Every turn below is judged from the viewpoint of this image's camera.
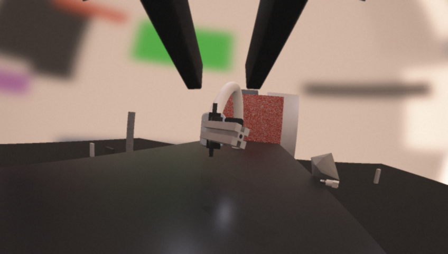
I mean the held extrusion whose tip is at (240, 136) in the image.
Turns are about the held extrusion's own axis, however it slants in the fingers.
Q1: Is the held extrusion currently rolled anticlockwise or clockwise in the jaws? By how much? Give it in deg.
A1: 15° clockwise

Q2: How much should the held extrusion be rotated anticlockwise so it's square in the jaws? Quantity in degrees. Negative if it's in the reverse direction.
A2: 15
